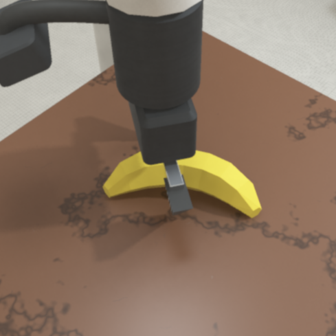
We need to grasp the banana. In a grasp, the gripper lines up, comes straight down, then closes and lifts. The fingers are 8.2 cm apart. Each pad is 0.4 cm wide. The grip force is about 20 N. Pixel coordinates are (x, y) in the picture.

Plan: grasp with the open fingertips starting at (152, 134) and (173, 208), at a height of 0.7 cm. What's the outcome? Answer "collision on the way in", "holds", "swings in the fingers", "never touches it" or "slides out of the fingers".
holds
